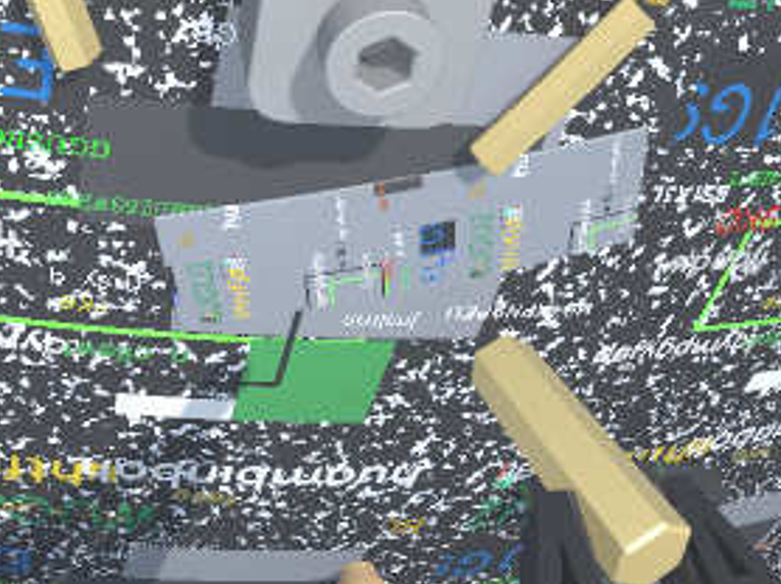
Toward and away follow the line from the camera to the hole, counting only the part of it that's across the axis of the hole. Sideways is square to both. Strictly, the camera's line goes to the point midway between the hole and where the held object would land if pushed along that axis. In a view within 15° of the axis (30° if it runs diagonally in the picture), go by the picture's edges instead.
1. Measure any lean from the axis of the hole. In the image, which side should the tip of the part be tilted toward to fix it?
Right
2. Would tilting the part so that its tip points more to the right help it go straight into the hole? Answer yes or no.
yes
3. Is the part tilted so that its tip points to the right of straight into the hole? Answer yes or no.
no
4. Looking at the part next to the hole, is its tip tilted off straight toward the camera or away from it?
Its tip is tilted off away from the camera.
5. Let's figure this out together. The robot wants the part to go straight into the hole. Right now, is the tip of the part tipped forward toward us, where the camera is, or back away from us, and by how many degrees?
Back away from us, 15 degrees.
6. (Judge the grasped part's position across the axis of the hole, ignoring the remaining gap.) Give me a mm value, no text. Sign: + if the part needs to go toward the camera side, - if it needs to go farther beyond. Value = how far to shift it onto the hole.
28
